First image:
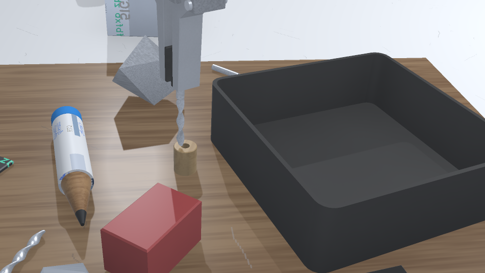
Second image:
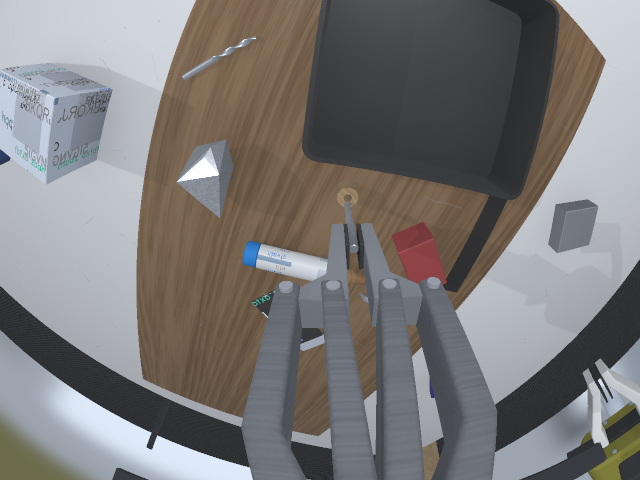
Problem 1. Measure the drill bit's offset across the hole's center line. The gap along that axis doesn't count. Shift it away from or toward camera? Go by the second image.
Toward
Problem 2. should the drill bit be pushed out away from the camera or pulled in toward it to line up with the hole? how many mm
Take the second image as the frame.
pulled in toward the camera, 3 mm
